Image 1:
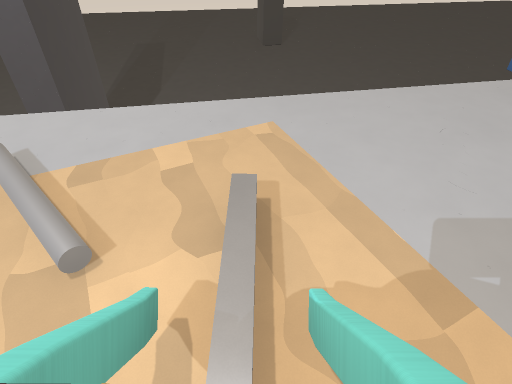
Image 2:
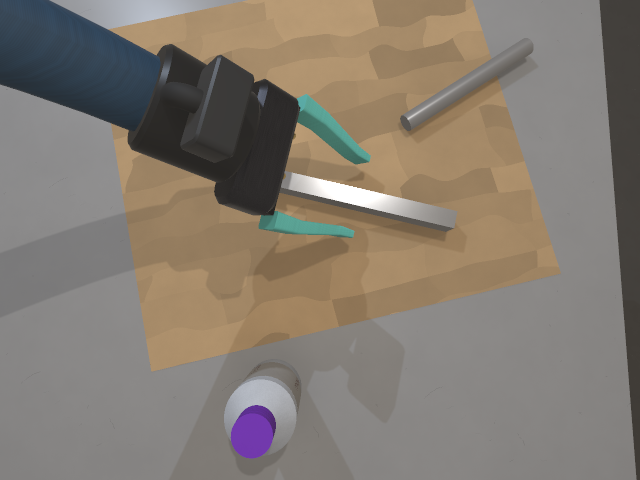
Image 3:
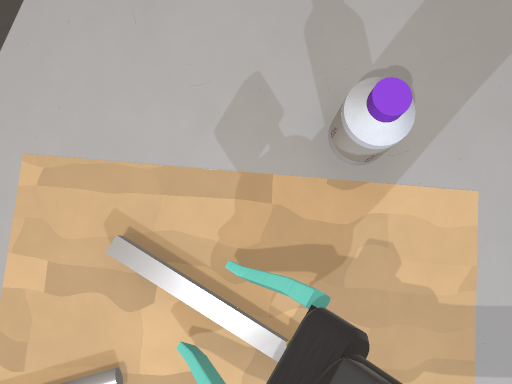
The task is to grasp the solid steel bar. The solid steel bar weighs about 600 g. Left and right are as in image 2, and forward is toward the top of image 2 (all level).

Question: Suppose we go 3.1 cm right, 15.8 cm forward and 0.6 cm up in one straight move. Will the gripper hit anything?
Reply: Yes
